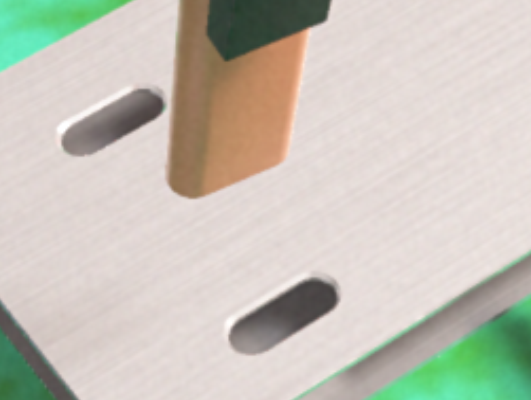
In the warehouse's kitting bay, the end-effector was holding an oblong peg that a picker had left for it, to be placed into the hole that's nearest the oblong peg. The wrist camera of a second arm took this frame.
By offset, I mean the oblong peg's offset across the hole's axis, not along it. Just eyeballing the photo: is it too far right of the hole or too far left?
It's too far left.
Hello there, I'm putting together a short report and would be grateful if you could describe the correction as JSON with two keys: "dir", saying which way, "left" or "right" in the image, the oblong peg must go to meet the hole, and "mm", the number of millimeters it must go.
{"dir": "right", "mm": 5.5}
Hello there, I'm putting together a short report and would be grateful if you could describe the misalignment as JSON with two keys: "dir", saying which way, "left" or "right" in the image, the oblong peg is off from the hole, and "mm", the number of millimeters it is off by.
{"dir": "left", "mm": 5.5}
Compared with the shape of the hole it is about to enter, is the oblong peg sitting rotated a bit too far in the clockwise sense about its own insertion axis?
Yes
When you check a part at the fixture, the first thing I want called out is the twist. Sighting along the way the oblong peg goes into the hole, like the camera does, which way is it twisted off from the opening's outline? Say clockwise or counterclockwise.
clockwise
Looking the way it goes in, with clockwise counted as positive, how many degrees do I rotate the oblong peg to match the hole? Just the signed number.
-4
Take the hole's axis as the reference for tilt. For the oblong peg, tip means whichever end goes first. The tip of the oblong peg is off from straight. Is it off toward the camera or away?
away
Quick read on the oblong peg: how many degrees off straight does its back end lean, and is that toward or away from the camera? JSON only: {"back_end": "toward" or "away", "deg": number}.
{"back_end": "toward", "deg": 6}
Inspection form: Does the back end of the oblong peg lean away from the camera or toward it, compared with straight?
The back end leans 6° toward the camera.
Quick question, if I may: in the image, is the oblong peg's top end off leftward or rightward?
It is off 10° rightward.
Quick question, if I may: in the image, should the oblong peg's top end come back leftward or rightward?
It should come back 10° leftward.
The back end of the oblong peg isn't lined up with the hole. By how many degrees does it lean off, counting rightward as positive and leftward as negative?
+10°
